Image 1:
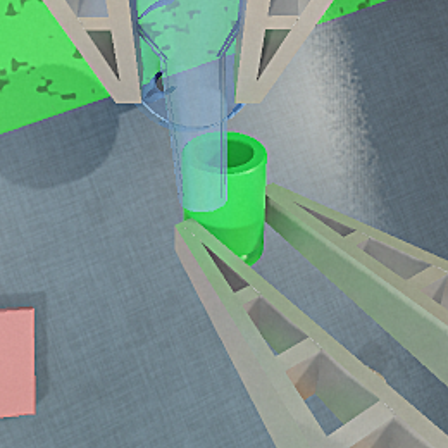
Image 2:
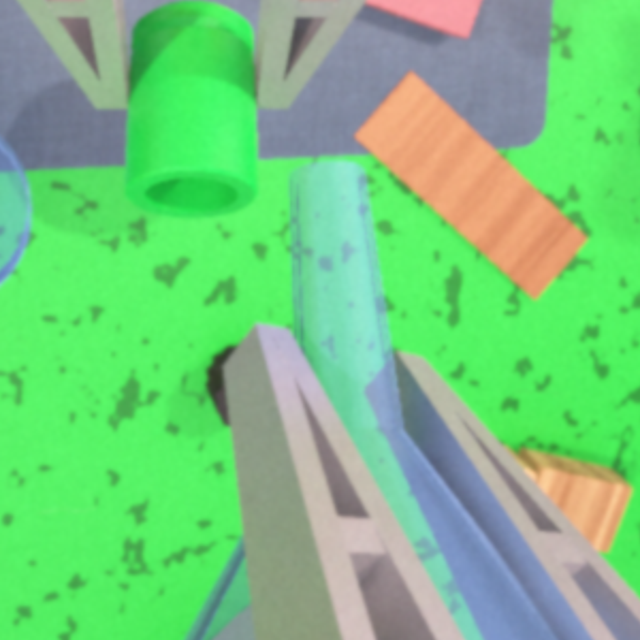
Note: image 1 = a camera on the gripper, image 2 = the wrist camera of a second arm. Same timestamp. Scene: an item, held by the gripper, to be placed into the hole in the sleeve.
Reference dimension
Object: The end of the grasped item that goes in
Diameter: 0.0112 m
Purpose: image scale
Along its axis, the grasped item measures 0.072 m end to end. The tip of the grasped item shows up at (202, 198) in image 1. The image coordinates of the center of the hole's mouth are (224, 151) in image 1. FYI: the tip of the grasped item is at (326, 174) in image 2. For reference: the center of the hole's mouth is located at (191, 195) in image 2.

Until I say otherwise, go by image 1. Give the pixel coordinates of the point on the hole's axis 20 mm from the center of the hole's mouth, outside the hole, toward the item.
(224, 66)
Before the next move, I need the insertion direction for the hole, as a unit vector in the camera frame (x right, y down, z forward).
[0.03, 0.88, 0.47]
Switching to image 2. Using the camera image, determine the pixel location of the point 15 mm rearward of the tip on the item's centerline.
(337, 299)
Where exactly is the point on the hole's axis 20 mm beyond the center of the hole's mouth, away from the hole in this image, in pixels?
(190, 344)
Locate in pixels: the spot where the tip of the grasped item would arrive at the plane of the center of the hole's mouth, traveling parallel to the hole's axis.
(325, 150)
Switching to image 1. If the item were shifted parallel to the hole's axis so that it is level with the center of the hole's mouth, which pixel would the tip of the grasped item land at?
(203, 211)
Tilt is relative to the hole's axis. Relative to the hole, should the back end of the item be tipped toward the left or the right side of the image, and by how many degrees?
Toward the right side, 3.1 degrees
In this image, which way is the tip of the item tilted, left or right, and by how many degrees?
Right, 3.1 degrees
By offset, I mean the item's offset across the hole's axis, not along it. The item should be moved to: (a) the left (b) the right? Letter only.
b
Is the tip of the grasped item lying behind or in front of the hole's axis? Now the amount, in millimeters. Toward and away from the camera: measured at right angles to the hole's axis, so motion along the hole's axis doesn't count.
21.5 mm in front
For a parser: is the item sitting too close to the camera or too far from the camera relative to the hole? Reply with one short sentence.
It is too close to the camera.
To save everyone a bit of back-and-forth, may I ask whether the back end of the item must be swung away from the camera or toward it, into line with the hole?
Toward
